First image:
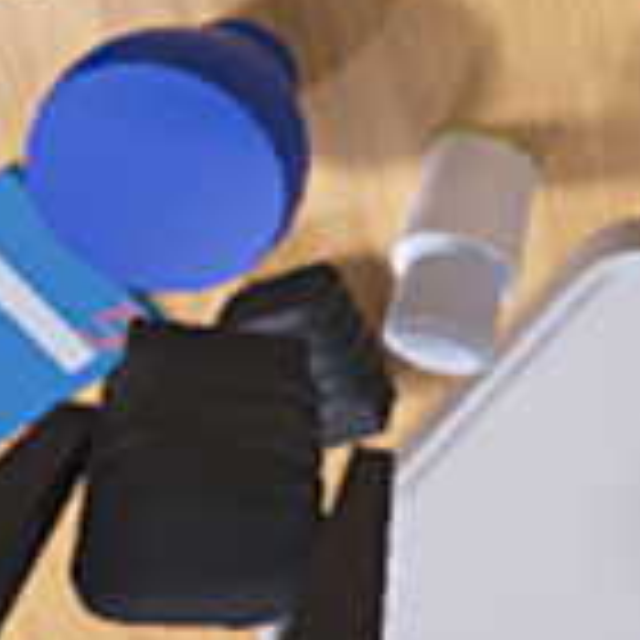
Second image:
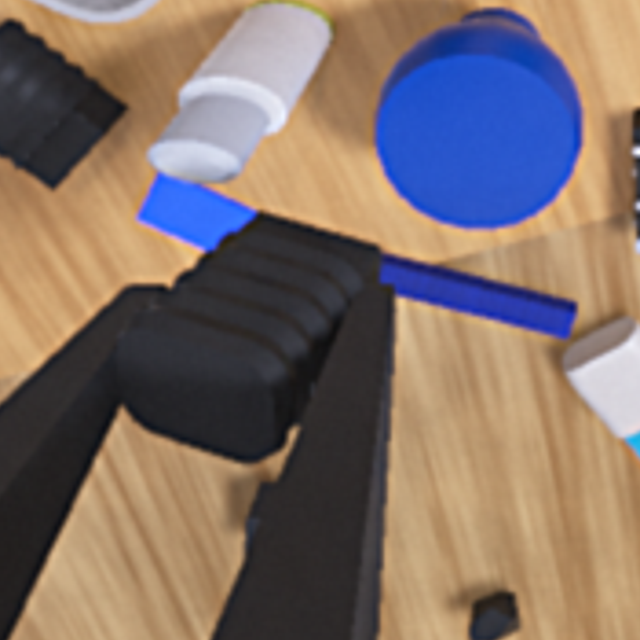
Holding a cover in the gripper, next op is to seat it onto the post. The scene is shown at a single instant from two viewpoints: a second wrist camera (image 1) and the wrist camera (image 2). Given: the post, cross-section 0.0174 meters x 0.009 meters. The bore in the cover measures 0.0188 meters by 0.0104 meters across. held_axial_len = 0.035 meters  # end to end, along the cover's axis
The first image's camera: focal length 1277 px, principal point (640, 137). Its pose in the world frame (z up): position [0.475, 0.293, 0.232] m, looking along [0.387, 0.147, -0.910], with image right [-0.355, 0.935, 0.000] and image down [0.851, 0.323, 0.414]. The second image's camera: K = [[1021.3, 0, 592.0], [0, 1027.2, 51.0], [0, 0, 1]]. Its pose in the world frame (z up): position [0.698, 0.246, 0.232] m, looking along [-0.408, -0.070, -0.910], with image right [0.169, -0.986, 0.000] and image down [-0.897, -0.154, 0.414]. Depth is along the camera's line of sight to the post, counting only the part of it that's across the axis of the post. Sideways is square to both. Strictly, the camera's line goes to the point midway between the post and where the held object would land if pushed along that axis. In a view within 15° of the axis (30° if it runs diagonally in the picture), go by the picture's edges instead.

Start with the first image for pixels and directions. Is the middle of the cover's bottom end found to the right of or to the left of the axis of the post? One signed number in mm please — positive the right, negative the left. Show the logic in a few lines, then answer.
Leading end at (211, 368), post at (436, 351)
Gap along the axis ≈ 20.7 mm
Pushed straight on, it lands at (254, 288)
Its miss has a component of 193.0 px to the left
Scale that way ≈ 6.74 px/mm
Offset = 193.0 / 6.74 = 28.6 mm
Final answer: -28.6

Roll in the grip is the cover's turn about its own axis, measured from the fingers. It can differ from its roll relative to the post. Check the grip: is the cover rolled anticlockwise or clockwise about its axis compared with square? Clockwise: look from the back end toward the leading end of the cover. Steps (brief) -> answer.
Across its leading end, its midline runs from (119, 358) to (299, 378)
Square in the fingers, that would run from (118, 368) to (301, 368)
So it's rolled about 9° clockwise
Final answer: clockwise

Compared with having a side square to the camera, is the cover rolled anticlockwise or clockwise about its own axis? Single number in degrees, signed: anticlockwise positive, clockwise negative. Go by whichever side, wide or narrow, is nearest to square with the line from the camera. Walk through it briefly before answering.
Across its leading end, its midline runs from (119, 358) to (299, 378)
Square to the camera, that would run from (118, 368) to (301, 368)
So it's rolled about 8° clockwise
Final answer: -8

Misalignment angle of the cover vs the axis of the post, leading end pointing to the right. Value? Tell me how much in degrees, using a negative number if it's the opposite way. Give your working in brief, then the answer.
Leading end at (211, 368)
30 mm back along its center line: (201, 537)
If it were straight, that would be at (130, 522)
The difference has a component of 71.1 px to the right
At about 9.06 px/mm, that's 71.1 / 9.06 = 7.8 mm
Its back end leans asin(7.8 / 30) = 15° that way, so its leading end points to the left
Final answer: -15

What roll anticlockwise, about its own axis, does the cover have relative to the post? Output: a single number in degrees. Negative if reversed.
1

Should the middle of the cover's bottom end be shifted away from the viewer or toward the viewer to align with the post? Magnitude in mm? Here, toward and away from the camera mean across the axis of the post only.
away, 0.2 mm

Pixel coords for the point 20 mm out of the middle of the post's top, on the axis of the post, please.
(415, 434)

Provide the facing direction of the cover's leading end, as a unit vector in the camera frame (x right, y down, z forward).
[-0.24, -0.49, 0.84]

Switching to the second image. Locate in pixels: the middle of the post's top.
(190, 168)

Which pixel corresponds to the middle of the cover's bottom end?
(318, 262)

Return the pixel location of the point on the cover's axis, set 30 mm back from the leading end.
(213, 376)

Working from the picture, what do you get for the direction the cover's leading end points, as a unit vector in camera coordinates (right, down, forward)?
[0.26, -0.35, 0.90]

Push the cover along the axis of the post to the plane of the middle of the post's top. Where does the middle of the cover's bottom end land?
(345, 196)
